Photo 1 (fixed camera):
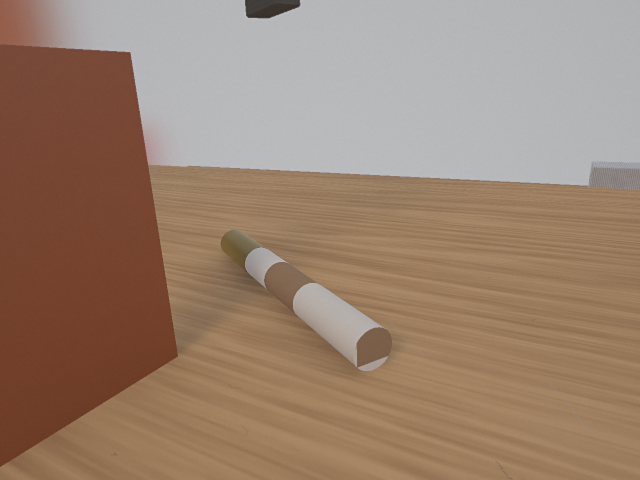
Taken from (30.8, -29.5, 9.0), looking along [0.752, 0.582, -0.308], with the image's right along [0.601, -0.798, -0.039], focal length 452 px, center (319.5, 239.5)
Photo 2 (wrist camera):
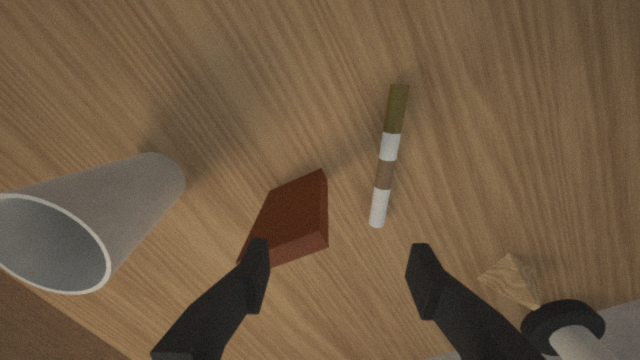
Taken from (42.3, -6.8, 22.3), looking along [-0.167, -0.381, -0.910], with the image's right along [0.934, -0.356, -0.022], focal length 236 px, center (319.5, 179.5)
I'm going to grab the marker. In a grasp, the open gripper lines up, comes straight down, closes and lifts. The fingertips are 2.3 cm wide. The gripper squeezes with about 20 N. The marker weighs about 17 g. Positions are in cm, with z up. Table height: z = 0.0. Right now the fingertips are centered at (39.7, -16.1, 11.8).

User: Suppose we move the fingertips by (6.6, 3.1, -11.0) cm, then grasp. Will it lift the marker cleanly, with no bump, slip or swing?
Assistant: Yes
